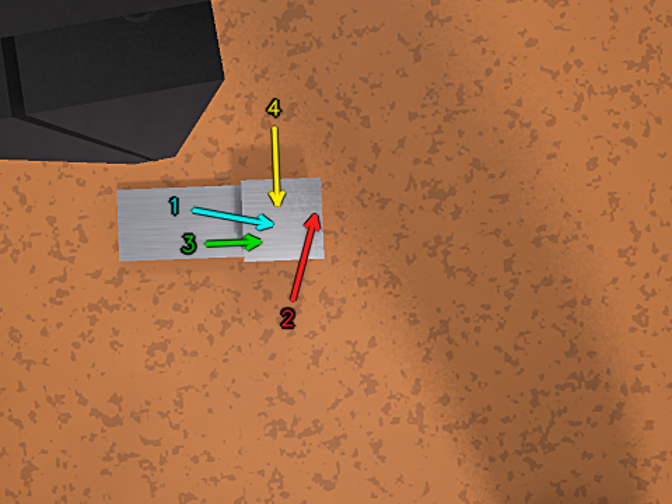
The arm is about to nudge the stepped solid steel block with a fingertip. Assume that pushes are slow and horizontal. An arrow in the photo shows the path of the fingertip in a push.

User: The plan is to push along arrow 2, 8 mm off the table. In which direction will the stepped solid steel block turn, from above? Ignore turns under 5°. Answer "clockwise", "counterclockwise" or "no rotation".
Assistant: counterclockwise

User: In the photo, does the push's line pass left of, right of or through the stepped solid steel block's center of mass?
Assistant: Right of it

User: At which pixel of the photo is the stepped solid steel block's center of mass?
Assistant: [248, 220]

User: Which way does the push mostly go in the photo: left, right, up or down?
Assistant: up

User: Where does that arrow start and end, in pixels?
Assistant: From [293, 299] to [314, 216]
